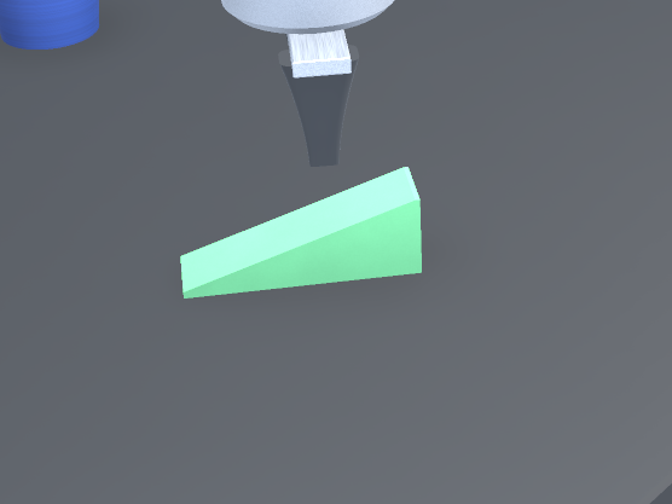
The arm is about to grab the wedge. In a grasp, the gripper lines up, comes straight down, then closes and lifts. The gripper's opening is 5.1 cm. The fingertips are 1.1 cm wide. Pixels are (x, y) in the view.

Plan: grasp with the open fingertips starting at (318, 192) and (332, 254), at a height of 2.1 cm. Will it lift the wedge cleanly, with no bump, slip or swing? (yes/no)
yes
